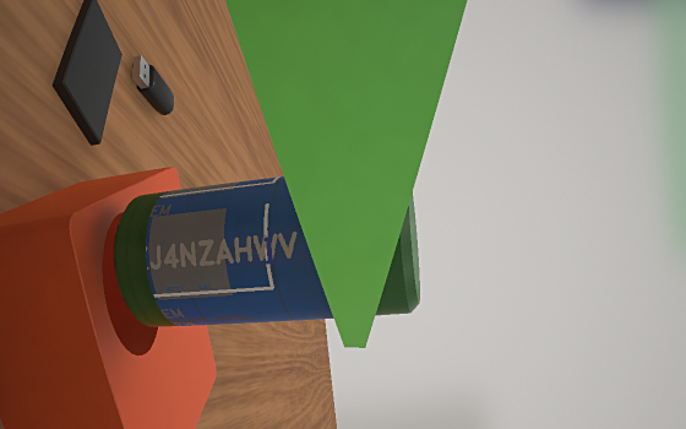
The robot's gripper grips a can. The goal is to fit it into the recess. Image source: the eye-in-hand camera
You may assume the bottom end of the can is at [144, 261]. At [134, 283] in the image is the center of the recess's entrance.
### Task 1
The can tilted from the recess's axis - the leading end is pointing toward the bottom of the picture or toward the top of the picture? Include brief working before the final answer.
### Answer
Leading end at [144, 261]
50 mm back along its center line: [335, 244]
If it were straight, that would be at [338, 238]
The difference has a component of 6.3 px toward the bottom of the picture
At about 4.24 px/mm, that's 6.3 / 4.24 = 1.5 mm
Its back end leans asin(1.5 / 50) = 2° that way, so its leading end points toward the top of the picture
So: up
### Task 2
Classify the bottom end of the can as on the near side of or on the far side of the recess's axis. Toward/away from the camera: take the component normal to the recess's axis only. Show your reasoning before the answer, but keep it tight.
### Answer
Leading end at [144, 261], recess at [134, 283]
Gap along the axis ≈ 7.1 mm
Pushed straight in, it lands at [120, 264]
Its miss has a component of 11.7 px to the near side
Scale that way ≈ 1.47 px/mm
Offset = 11.7 / 1.47 = 8.0 mm
So: near side
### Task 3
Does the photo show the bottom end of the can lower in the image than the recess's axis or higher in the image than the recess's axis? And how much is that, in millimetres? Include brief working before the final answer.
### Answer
Leading end at [144, 261], recess at [134, 283]
Gap along the axis ≈ 7.1 mm
Pushed straight in, it lands at [120, 264]
Its miss has a component of 20.8 px toward the top of the picture
Scale that way ≈ 3.78 px/mm
Offset = 20.8 / 3.78 = 5.5 mm
So: 5.5 mm higher
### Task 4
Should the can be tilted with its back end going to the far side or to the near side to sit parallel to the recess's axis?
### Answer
far side
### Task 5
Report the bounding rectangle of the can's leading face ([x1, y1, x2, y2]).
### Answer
[113, 203, 171, 319]
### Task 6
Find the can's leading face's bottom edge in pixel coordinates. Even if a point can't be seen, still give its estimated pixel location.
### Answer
[150, 318]
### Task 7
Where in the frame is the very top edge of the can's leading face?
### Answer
[140, 203]
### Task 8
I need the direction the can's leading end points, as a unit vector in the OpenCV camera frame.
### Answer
[-0.99, 0.08, 0.14]
